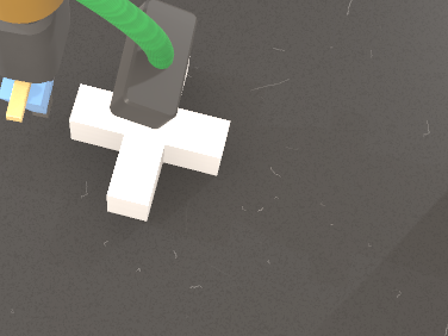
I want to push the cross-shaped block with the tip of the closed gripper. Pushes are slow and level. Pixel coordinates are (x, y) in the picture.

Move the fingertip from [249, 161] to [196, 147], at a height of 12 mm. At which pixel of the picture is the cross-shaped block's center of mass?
[149, 130]

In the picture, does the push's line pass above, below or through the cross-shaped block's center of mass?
Through it

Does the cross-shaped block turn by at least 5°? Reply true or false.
false
